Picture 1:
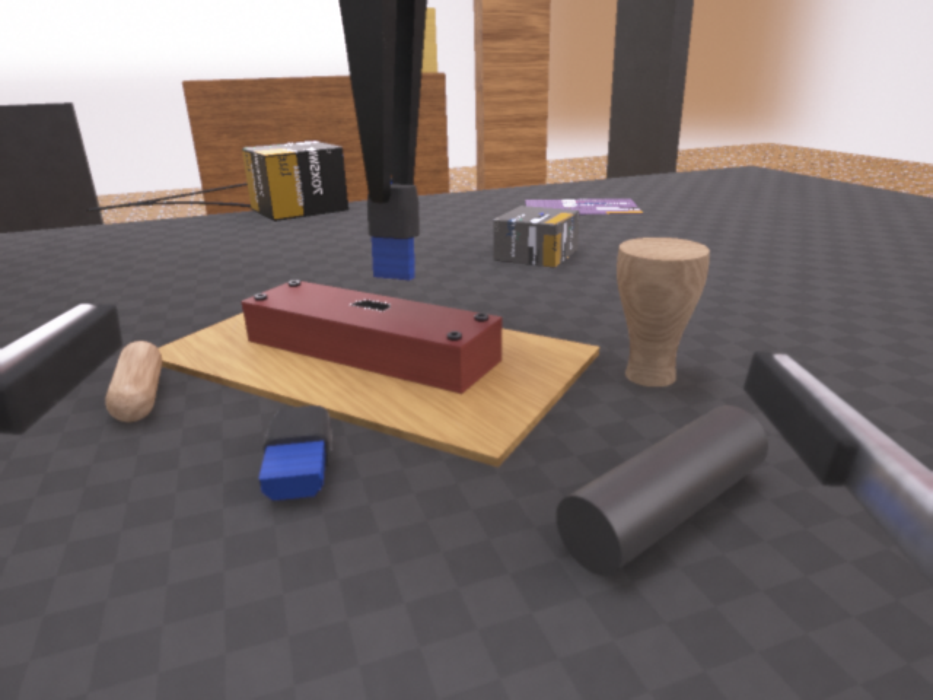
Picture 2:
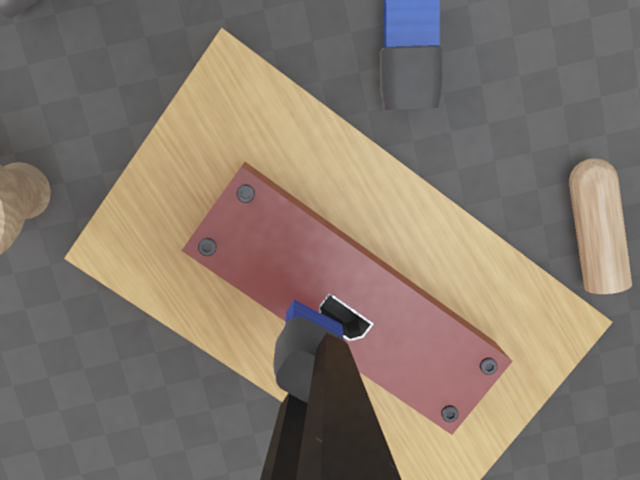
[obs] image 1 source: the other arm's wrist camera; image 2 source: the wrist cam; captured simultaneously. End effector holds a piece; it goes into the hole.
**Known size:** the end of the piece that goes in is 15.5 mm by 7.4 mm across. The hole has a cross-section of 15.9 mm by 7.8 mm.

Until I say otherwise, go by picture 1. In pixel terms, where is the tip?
[396, 277]
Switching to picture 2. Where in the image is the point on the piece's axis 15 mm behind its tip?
[311, 345]
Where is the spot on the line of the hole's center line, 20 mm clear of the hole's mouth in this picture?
[349, 343]
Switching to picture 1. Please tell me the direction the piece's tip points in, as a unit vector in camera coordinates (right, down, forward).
[0.00, 0.95, 0.33]
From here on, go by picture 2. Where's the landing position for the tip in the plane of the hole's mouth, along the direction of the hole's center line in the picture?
[310, 309]
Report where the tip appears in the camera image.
[311, 322]
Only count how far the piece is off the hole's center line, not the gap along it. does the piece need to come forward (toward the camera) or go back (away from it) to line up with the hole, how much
back, 5 mm
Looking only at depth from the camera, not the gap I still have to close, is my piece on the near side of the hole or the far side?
It's on the near side.
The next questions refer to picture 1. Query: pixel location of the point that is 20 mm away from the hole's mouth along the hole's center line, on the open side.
[367, 254]
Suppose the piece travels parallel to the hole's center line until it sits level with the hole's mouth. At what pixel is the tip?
[398, 306]
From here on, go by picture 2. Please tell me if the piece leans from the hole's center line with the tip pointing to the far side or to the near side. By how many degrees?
4.5 degrees to the near side
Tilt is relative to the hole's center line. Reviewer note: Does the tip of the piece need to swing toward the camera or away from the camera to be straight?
The tip needs to swing 4.5° away from the camera.
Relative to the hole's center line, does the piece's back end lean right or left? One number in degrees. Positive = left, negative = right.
2.7
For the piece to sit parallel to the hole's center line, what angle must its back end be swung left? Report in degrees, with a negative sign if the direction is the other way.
-2.7
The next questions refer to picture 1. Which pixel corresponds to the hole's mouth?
[372, 305]
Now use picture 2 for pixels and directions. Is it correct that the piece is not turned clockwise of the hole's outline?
Yes
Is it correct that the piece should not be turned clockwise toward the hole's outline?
No
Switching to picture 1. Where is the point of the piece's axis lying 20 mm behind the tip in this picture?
[393, 223]
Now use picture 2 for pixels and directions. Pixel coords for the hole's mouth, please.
[342, 319]
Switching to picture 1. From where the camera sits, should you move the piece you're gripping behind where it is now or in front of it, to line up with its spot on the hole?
Behind
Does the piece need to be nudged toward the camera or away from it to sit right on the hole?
Away from it
